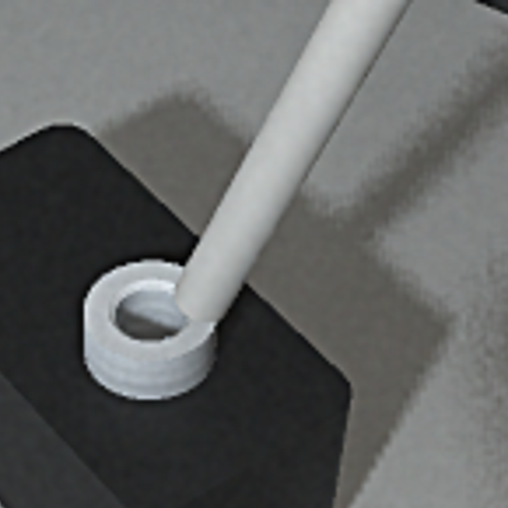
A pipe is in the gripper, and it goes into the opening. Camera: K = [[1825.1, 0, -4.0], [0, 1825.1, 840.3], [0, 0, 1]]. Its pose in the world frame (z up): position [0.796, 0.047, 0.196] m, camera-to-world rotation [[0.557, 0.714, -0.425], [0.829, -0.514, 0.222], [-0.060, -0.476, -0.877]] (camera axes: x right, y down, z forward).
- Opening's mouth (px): [150, 310]
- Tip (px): [200, 299]
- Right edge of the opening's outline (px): [186, 310]
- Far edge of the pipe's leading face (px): [201, 277]
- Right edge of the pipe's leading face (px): [227, 306]
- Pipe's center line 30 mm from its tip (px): [319, 91]
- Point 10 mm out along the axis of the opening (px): [152, 242]
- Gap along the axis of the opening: 4.9 mm
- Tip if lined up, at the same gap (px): [151, 277]
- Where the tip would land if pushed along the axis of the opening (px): [198, 332]
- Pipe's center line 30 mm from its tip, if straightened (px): [212, 65]
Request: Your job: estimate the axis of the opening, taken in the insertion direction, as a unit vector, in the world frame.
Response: [0.00, 0.00, -1.00]
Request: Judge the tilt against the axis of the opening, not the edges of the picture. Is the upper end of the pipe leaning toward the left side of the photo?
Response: No
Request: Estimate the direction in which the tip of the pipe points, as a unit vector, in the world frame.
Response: [-0.24, -0.24, -0.94]
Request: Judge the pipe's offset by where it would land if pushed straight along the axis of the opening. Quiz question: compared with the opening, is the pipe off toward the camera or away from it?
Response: Toward it
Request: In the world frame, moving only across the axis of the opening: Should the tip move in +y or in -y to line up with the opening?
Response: -y
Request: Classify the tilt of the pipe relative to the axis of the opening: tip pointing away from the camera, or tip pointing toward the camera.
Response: Away
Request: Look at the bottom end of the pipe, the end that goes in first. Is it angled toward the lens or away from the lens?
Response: away
